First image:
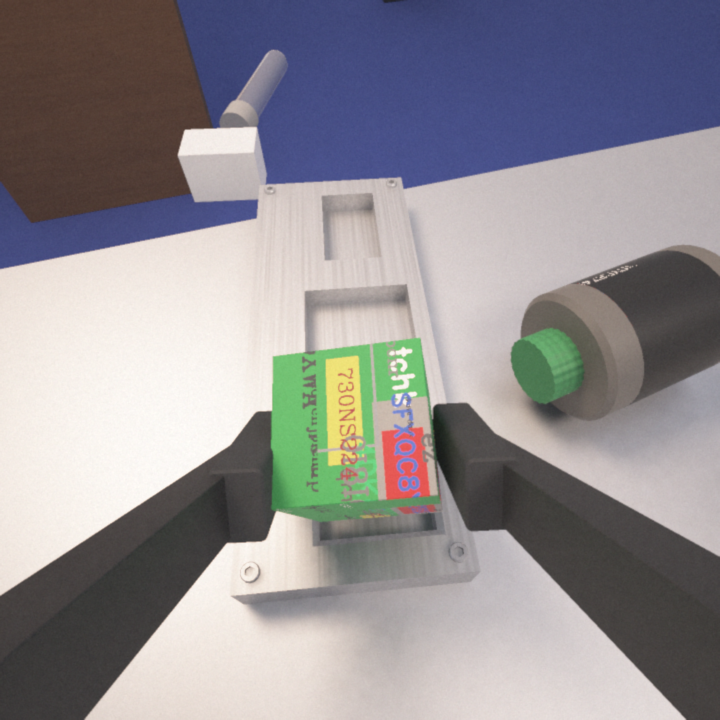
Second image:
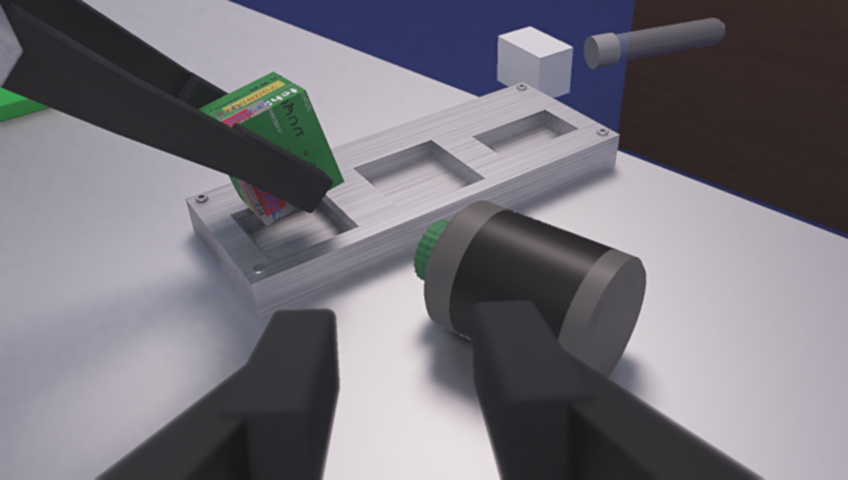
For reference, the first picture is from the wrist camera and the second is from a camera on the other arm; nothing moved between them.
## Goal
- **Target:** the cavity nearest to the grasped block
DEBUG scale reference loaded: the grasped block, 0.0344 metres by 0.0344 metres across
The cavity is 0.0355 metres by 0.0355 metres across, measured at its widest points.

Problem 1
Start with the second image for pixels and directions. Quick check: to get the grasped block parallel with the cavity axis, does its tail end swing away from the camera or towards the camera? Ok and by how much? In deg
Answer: Towards, 6°

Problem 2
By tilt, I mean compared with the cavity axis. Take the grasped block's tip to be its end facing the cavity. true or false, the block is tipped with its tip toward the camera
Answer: true

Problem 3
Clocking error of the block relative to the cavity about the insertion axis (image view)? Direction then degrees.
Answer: CW 2 deg

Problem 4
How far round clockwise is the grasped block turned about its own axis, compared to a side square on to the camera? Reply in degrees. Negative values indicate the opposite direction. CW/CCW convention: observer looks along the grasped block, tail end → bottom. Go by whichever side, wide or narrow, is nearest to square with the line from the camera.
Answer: -11

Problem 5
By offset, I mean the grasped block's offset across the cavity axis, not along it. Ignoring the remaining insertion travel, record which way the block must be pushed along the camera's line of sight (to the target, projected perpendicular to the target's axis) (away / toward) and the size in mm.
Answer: Away, 0.8 mm

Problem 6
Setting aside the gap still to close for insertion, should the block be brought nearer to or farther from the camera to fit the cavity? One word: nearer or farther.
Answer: farther

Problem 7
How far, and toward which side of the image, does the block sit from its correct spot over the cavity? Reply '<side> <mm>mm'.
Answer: right 0.7mm

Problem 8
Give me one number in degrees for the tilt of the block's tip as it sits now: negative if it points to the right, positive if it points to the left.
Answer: -14°

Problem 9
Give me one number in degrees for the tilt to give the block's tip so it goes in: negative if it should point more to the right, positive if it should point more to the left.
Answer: +14°

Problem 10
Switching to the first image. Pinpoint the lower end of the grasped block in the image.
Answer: (376, 455)

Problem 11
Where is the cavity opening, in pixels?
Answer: (373, 476)

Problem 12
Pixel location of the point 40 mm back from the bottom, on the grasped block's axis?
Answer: (348, 419)

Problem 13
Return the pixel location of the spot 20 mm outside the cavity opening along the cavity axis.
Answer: (373, 450)

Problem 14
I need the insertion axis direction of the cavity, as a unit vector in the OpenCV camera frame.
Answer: [0.00, 0.56, 0.83]

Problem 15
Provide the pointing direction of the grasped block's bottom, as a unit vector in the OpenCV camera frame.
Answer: [0.16, 0.36, 0.92]

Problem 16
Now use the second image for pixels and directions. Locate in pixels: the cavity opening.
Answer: (293, 220)

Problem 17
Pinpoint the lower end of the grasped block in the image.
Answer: (290, 189)

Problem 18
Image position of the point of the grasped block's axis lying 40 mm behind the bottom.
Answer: (248, 100)

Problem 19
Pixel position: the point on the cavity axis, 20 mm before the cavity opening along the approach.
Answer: (286, 179)

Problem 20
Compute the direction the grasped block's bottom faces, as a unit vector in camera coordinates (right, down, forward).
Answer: [0.30, 0.79, 0.54]

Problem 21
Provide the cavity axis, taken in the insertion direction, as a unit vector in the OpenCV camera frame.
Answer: [0.04, 0.80, 0.60]

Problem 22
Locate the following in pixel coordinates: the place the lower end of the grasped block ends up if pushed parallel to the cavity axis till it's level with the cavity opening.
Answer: (295, 221)

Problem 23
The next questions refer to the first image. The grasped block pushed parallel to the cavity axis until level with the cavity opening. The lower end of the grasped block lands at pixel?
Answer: (376, 475)

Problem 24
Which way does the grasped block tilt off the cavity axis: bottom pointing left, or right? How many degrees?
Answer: Right, 9°

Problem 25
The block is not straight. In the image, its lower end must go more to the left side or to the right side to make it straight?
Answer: left
